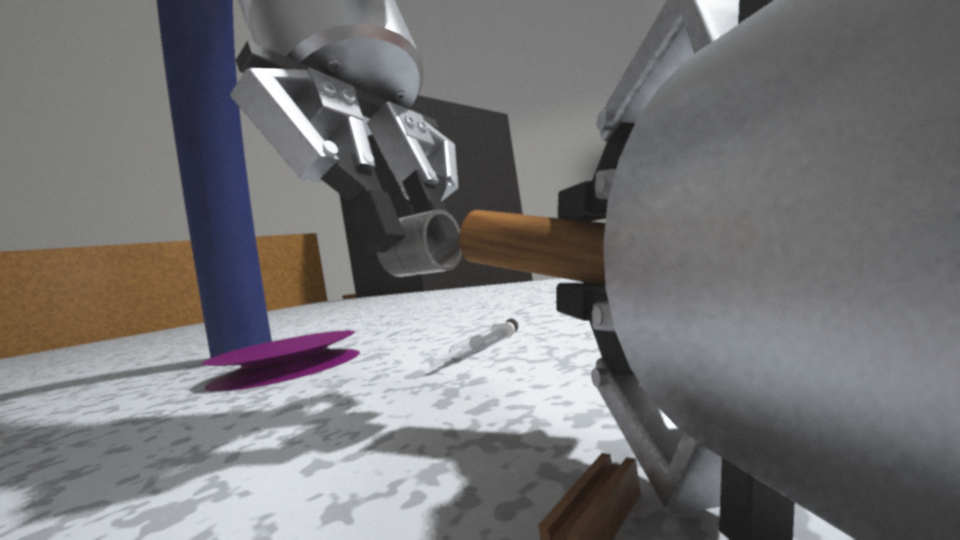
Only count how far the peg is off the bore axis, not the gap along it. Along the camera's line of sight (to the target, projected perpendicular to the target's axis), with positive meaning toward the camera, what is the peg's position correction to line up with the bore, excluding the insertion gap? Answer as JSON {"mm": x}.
{"mm": 2.9}

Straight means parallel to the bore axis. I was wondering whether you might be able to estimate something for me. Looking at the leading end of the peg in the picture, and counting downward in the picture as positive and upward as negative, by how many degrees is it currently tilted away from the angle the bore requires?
-15°

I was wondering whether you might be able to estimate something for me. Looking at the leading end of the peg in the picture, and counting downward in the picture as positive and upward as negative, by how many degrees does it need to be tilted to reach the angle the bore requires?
+15°

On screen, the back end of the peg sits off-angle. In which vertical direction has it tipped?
Down
